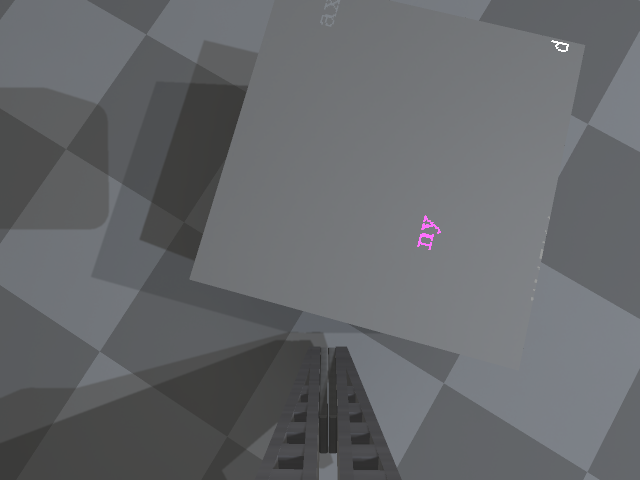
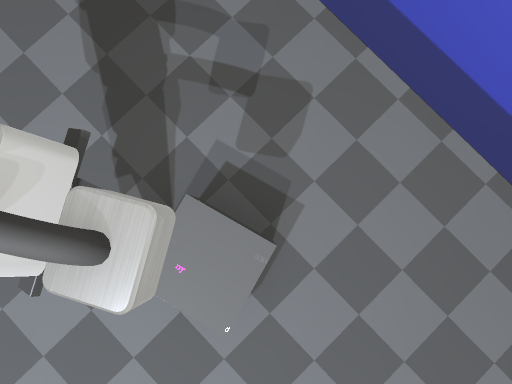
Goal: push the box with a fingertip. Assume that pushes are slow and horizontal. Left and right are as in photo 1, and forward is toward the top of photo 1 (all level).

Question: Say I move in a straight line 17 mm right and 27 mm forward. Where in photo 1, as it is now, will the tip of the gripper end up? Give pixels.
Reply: (376, 283)

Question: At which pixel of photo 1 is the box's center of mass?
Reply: (376, 188)

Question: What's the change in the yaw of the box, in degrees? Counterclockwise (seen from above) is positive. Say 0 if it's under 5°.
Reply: 12
